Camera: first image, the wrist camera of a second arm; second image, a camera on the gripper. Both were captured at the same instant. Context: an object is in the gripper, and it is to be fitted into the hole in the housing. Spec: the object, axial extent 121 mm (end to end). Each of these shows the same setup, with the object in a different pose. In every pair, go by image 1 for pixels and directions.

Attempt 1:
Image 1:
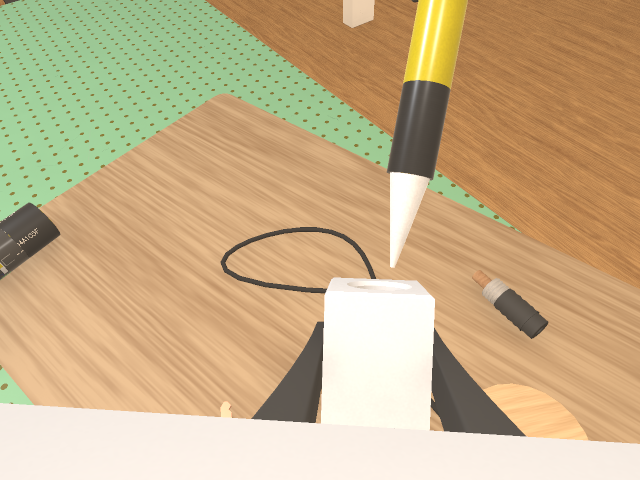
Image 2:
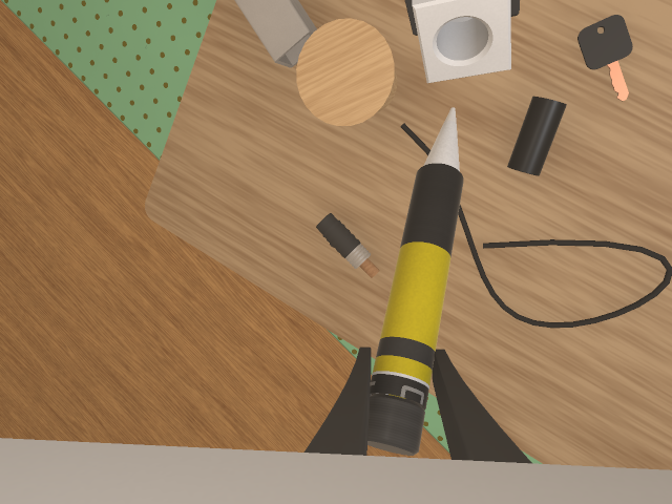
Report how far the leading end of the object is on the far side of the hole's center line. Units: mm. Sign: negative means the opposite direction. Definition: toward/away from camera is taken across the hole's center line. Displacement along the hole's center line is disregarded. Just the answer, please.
26.1

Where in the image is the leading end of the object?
(392, 267)

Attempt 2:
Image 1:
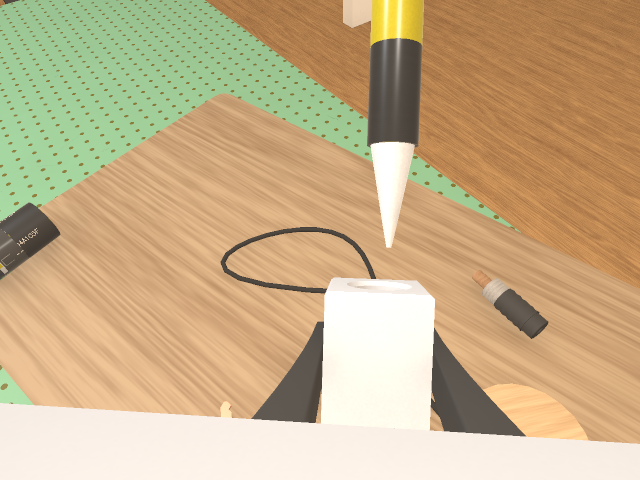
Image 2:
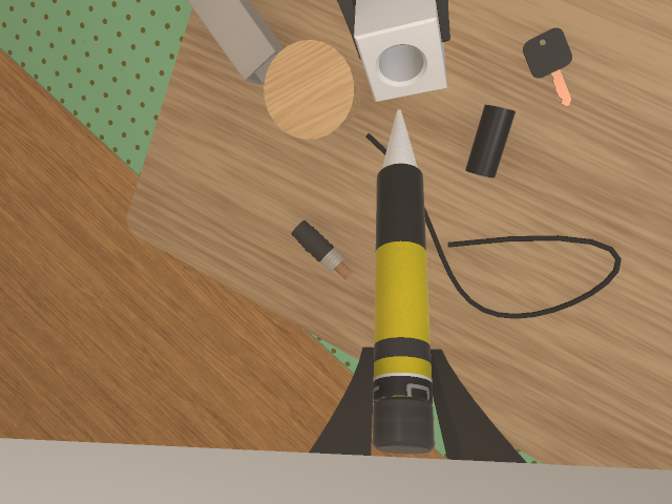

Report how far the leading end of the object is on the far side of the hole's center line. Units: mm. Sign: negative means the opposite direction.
11.5

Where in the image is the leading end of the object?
(388, 247)
